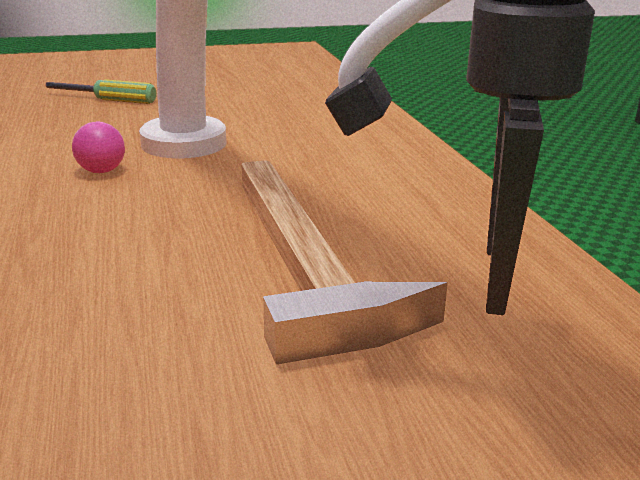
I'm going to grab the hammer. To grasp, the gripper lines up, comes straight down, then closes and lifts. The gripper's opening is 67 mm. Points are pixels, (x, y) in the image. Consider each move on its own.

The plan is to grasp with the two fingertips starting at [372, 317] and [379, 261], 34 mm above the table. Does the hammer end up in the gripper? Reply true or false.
false

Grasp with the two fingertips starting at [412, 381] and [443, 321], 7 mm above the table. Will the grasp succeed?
No
